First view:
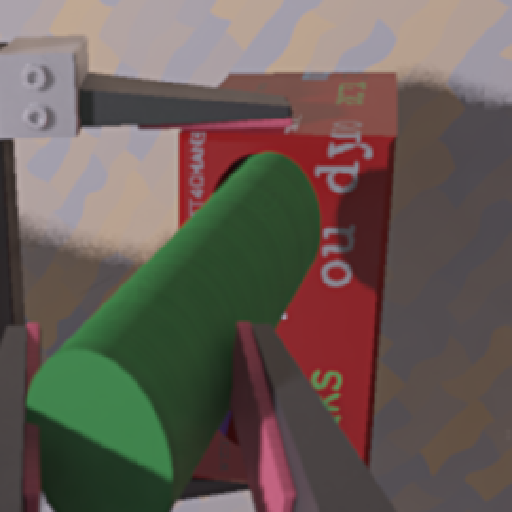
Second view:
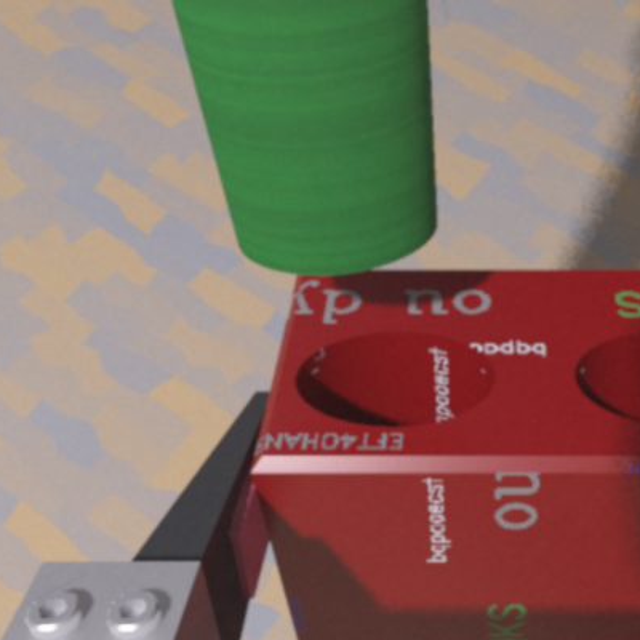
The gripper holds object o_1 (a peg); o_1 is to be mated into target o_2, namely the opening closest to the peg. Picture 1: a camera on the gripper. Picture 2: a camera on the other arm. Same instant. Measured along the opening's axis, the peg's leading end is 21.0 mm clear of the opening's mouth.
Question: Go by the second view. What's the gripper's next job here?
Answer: Tilt the peg's rear end 6° farther from the camera, pivoting on its tip. Turn it 9° clockwise, as seen from its rear end. Shift the peg 5.5 mm right and 6.7 mm closer to the camera. Then push it straight in.

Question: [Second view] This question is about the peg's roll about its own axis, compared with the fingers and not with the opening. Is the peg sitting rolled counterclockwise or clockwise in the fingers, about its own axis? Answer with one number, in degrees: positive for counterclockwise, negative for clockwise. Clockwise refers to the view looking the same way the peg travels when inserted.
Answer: 12
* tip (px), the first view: (274, 220)
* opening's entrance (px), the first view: (255, 220)
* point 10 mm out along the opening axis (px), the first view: (249, 234)
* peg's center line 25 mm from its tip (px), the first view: (243, 261)
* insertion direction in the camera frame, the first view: [0.30, -0.39, 0.87]
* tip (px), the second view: (338, 229)
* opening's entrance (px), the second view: (395, 376)
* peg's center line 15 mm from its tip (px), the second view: (323, 129)
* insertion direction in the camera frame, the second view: [0.00, 0.70, 0.71]
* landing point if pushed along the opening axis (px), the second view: (354, 349)
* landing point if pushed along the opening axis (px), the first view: (285, 191)
